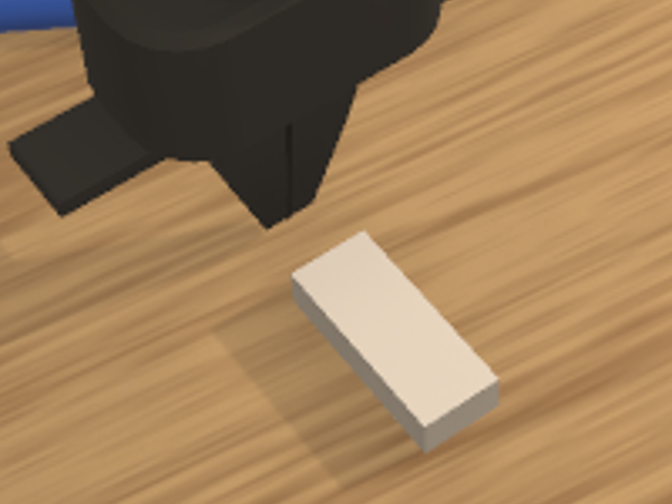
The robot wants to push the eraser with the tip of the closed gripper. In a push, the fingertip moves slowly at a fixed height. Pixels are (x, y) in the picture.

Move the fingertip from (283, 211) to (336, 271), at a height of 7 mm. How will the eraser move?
It slides along with almost no turn.
